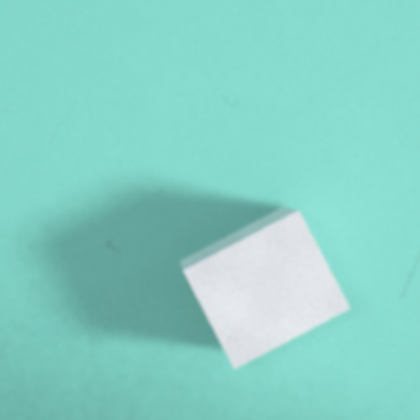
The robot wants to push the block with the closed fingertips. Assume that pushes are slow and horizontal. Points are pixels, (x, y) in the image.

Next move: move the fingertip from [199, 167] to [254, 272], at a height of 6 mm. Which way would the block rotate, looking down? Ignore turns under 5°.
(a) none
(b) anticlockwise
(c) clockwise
a
